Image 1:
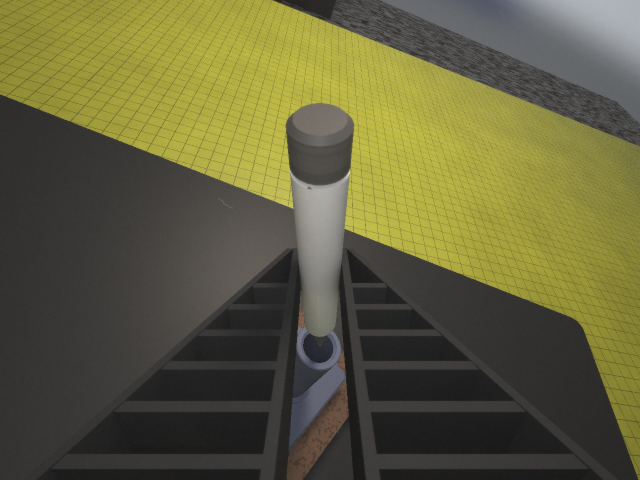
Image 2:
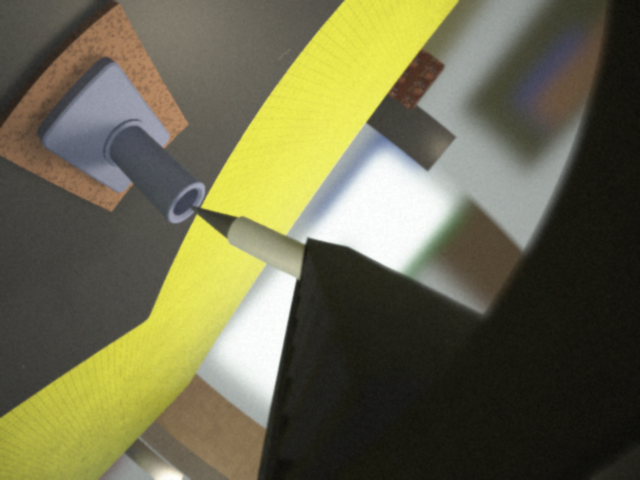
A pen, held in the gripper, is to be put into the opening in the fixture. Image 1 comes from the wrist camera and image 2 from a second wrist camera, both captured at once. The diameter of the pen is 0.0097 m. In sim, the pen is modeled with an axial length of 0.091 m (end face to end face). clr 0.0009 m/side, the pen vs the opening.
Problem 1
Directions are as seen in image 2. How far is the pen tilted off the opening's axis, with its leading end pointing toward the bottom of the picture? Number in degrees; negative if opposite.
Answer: 12.1
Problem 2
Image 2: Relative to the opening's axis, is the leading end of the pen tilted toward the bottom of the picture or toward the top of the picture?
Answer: Down
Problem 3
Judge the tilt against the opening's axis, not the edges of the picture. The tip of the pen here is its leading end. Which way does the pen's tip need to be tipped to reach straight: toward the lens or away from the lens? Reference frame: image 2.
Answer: Toward the lens, by 14.4°.
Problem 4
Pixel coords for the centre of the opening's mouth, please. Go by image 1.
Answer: (319, 345)
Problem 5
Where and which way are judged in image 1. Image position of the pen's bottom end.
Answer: (319, 345)
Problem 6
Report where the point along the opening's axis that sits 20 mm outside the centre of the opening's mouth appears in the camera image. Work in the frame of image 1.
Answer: (339, 323)
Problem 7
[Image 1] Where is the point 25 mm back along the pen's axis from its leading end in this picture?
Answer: (319, 316)
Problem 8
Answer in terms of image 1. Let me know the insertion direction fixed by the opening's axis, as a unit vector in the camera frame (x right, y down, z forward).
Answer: [-0.32, 0.59, 0.74]
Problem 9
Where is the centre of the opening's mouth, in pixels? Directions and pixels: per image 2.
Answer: (187, 204)
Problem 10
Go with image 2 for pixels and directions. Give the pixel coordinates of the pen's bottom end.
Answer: (190, 206)
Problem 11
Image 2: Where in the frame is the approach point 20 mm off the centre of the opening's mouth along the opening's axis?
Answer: (228, 241)
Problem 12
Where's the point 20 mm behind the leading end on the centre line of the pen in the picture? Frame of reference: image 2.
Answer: (235, 229)
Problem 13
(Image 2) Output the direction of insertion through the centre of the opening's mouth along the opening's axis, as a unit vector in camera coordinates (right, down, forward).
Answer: [-0.77, -0.64, 0.05]
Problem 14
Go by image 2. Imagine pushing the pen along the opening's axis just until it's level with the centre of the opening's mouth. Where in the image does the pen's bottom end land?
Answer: (187, 203)
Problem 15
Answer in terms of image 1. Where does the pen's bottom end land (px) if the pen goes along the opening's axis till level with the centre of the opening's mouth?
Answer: (318, 346)
